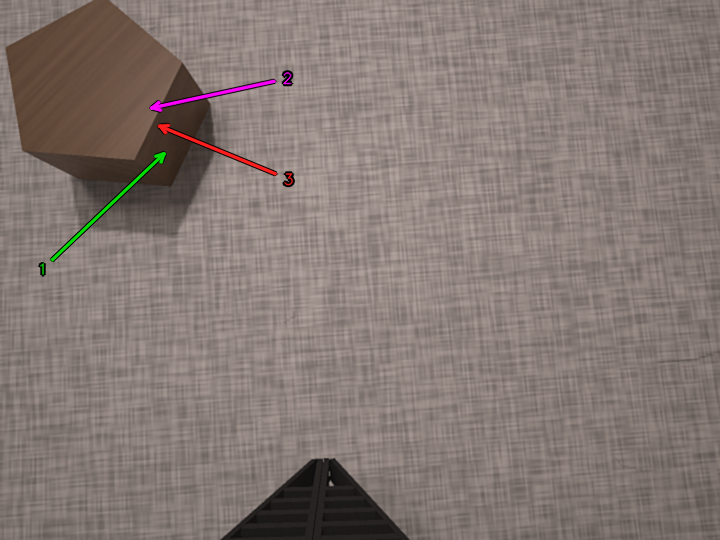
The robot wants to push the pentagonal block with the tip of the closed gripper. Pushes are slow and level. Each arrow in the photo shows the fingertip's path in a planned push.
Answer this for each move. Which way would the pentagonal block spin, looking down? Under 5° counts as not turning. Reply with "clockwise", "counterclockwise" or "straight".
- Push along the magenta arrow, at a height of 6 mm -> straight
